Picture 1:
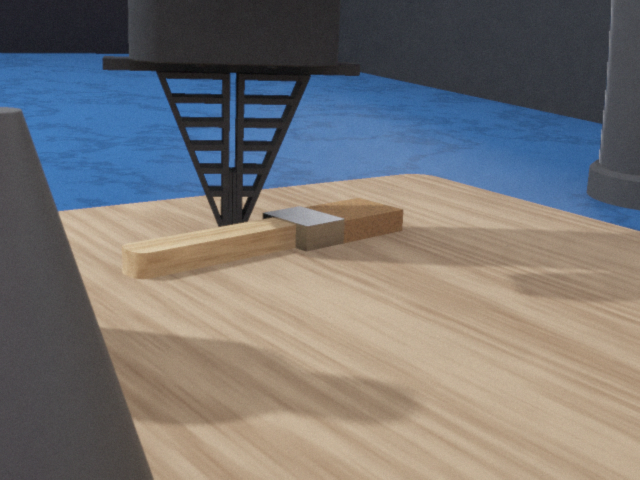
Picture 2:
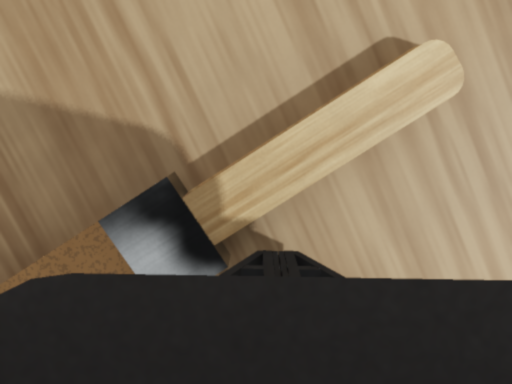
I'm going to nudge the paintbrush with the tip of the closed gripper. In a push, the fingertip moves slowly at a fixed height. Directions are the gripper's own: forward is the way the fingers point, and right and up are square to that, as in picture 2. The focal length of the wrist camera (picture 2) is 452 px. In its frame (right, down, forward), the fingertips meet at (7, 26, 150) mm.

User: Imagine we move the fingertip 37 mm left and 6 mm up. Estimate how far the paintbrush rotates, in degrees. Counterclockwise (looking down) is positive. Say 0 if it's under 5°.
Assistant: -14

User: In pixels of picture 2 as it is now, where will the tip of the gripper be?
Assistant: (166, 249)

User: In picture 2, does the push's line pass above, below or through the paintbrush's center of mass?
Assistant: Below it

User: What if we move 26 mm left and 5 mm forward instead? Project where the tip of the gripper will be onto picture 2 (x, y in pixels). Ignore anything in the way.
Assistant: (200, 263)

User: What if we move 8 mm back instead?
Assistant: (278, 277)
